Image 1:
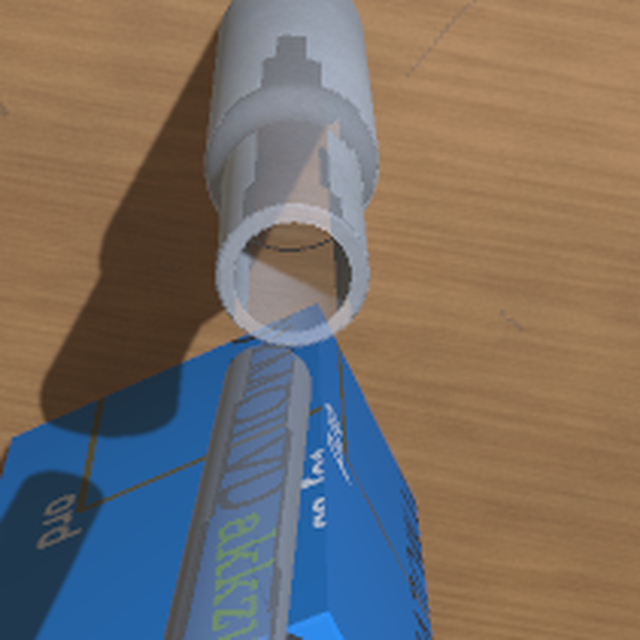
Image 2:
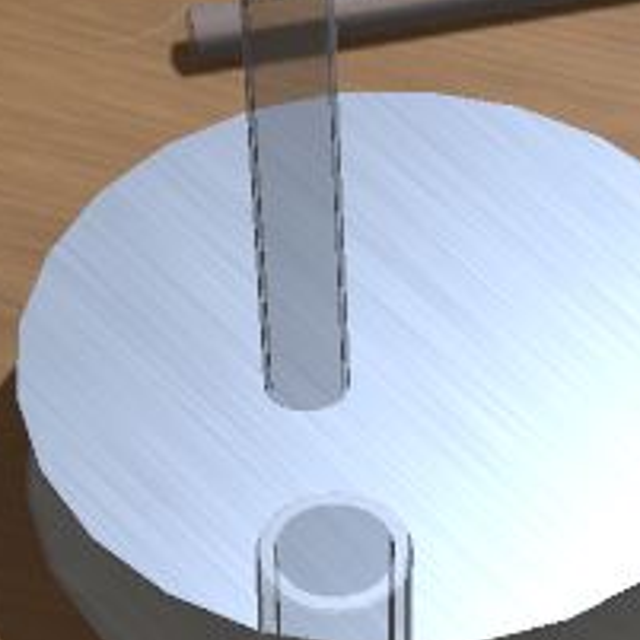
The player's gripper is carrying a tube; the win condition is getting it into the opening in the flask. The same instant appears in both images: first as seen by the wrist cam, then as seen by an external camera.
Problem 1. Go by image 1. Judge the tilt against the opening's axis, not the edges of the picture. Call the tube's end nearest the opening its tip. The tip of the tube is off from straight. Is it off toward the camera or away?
away
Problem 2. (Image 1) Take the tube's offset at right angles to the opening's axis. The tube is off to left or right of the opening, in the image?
Left
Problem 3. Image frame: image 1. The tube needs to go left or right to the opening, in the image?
Right
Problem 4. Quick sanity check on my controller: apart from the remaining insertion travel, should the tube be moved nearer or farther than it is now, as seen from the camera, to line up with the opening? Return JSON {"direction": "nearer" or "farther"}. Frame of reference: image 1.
{"direction": "nearer"}
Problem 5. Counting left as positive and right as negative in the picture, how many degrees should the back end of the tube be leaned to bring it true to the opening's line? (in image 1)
-2°
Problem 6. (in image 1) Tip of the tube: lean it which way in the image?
Left
